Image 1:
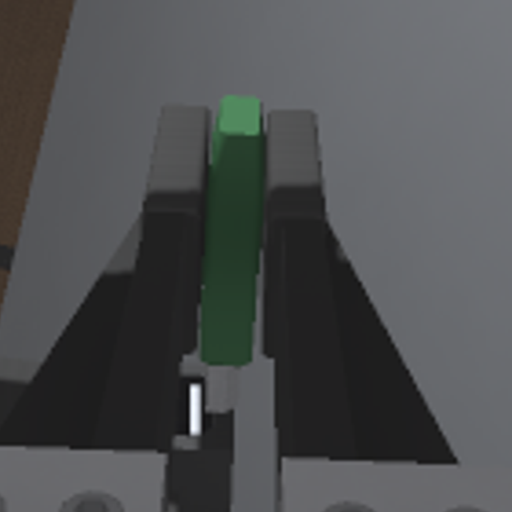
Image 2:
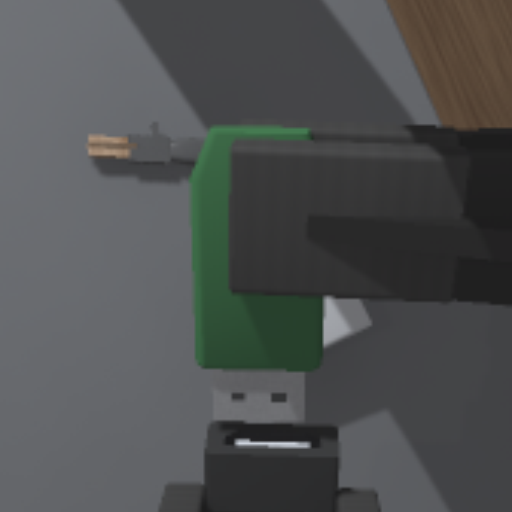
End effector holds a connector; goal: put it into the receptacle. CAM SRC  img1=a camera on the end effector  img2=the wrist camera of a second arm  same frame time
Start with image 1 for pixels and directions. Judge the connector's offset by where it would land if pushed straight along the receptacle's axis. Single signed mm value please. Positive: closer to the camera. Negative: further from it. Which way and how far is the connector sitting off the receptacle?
-2.3
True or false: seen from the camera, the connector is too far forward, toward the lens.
False
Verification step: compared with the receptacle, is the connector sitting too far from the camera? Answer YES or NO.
YES
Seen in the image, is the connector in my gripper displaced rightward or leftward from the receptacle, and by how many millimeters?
Rightward, 3.9 mm
